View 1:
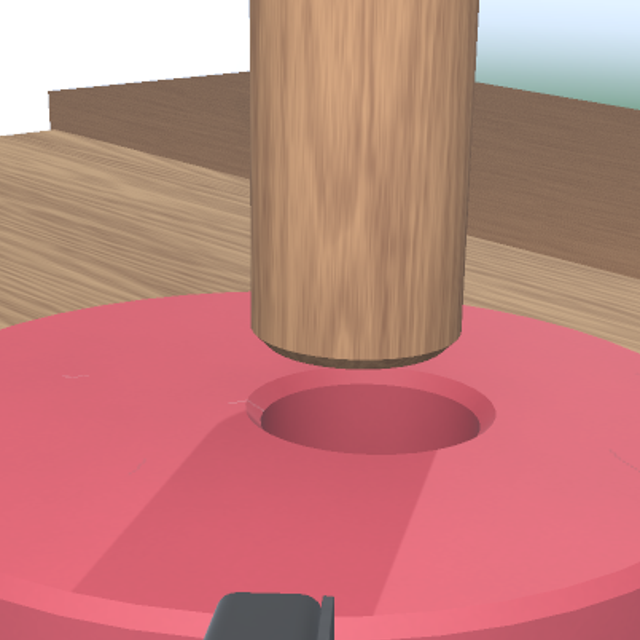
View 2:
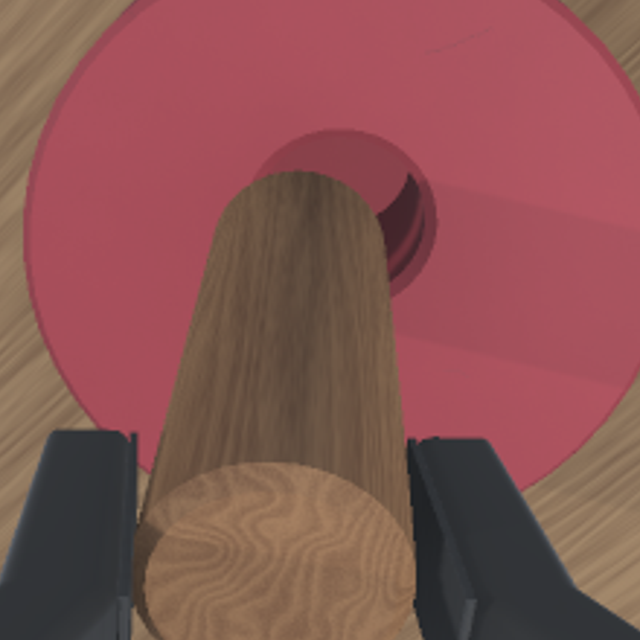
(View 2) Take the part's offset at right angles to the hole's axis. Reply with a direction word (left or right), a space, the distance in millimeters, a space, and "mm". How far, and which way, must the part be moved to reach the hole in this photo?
right 7 mm

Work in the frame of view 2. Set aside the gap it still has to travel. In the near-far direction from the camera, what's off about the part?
It's too far from the camera.

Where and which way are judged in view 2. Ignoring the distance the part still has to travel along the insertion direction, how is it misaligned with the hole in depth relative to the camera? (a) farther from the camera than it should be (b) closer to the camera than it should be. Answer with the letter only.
a

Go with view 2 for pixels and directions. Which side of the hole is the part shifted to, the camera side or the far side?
The far side, 2 mm.
